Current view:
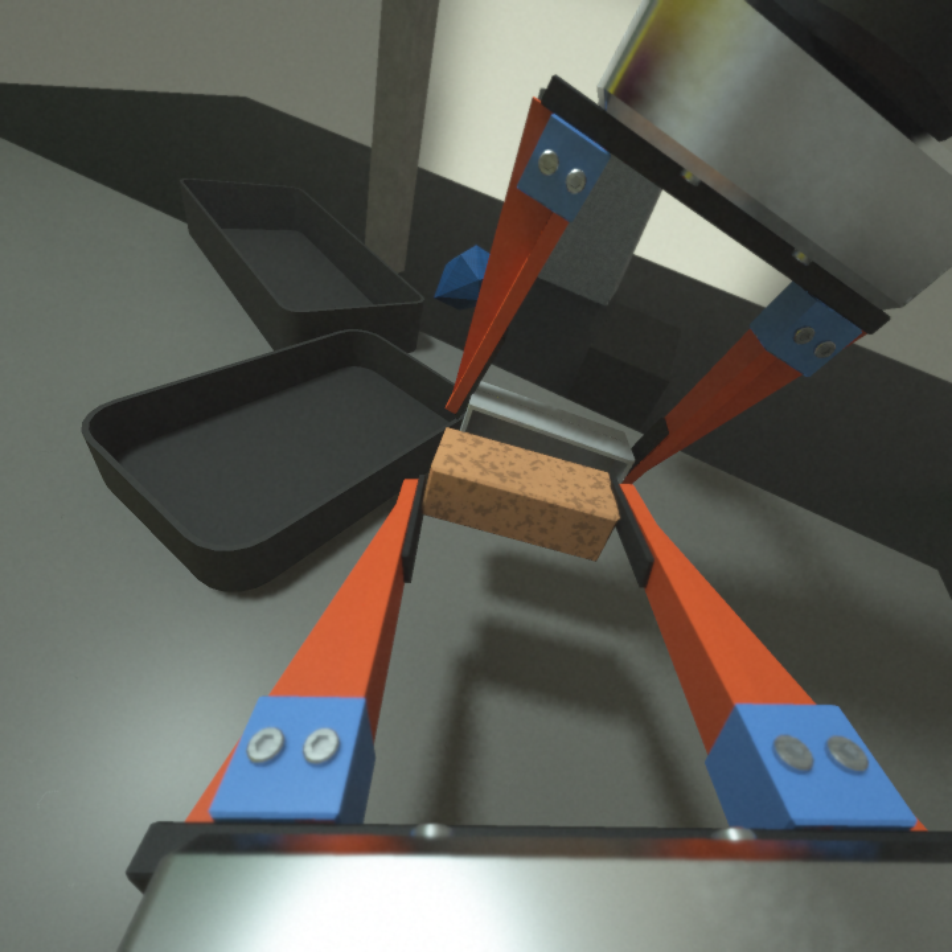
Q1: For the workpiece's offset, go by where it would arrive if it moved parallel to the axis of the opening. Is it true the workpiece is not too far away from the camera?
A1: Yes
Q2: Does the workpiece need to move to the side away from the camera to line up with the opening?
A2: Yes
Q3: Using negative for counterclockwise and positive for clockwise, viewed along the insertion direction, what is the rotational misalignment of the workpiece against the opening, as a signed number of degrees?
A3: -4°
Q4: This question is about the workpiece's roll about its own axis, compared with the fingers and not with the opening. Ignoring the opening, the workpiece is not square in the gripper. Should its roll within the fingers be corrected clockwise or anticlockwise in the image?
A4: Anticlockwise
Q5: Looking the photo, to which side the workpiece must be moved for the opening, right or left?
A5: Right
